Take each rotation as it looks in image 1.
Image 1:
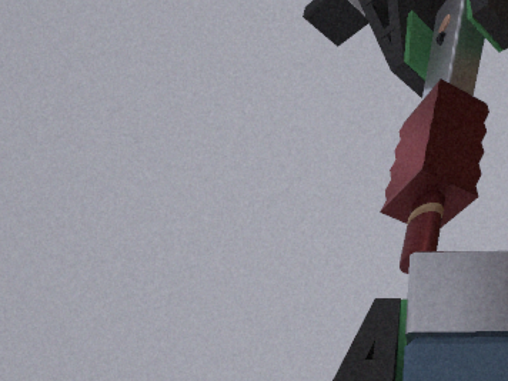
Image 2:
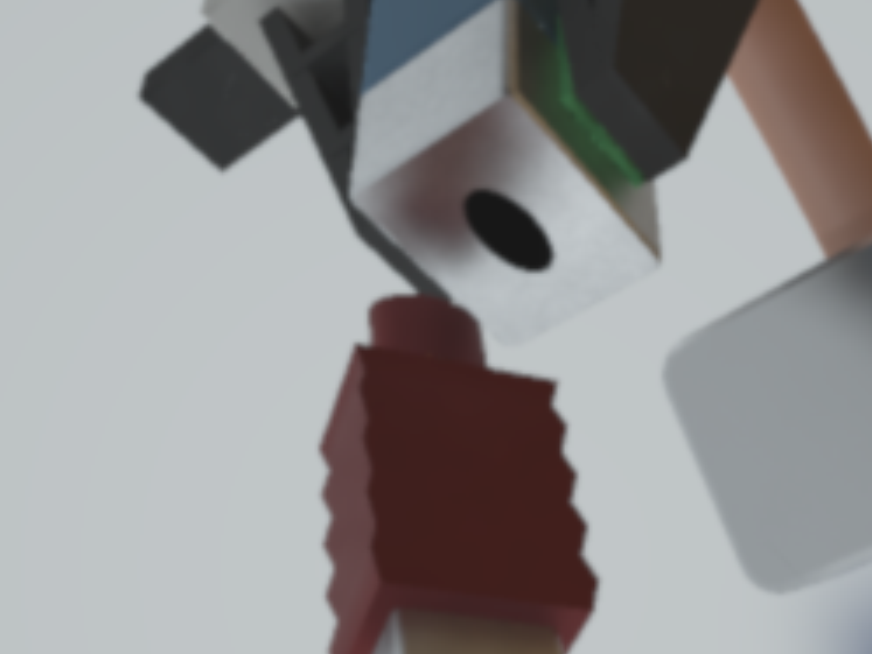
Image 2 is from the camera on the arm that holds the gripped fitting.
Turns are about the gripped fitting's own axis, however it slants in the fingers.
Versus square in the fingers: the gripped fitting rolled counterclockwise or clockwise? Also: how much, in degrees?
19 degrees counterclockwise
